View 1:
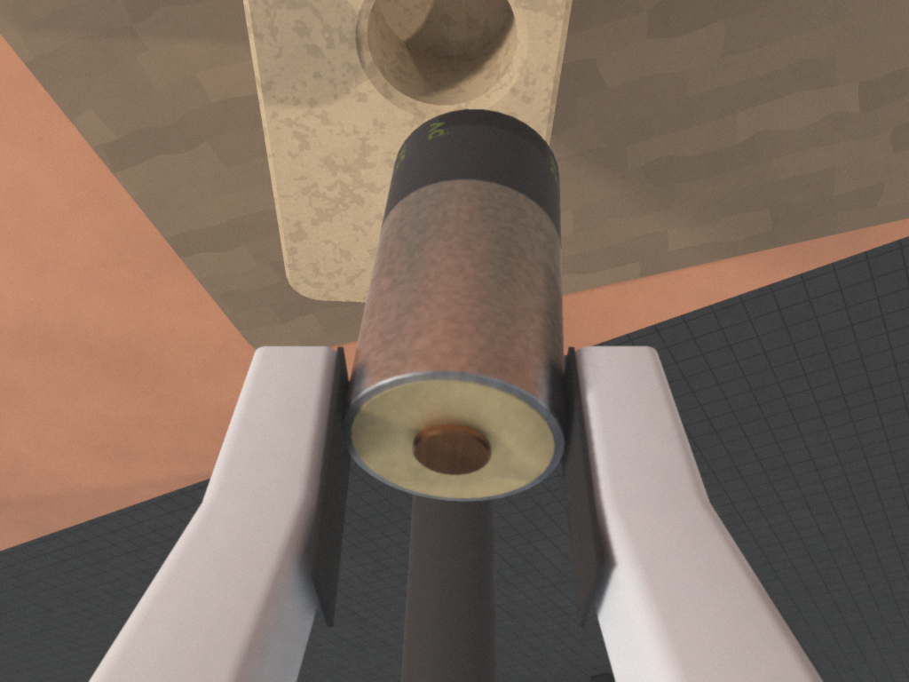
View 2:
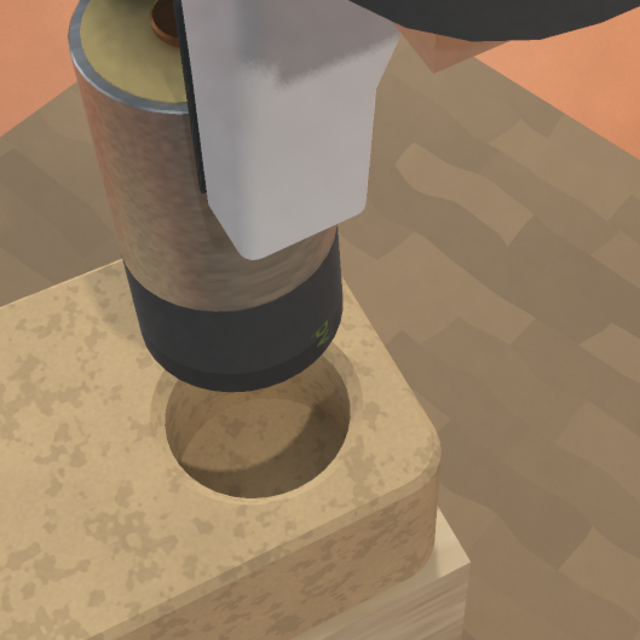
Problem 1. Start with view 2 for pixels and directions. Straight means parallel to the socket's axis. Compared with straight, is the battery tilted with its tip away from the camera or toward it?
It's tilted with its tip toward the camera.
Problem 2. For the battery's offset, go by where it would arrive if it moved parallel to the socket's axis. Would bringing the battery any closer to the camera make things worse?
Yes
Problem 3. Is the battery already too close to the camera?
Yes
